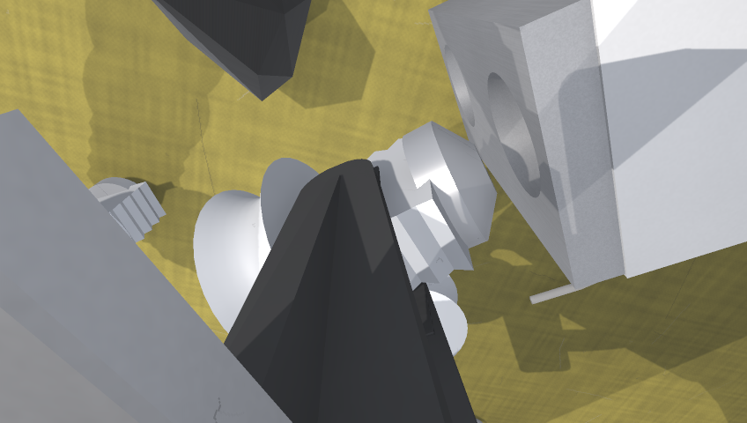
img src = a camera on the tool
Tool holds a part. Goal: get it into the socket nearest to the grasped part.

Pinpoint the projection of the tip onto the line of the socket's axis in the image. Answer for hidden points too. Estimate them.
[473, 151]

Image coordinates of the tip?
[485, 168]

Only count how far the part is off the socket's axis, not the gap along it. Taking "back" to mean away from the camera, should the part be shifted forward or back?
back

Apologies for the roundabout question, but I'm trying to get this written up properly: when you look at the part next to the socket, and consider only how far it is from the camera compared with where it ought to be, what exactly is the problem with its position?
It's too close to the camera

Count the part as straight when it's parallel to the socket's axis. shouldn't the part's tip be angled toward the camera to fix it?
no

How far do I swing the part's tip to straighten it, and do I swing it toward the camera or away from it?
8°, away from the camera

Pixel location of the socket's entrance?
[512, 136]

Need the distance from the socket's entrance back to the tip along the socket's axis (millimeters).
9.7 mm

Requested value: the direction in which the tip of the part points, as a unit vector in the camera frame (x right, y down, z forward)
[0.86, -0.41, -0.31]

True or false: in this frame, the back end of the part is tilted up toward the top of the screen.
False

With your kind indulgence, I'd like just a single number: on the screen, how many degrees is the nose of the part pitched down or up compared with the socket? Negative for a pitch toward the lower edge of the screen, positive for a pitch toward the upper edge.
+5°

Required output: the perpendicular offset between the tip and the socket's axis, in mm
11.0 mm
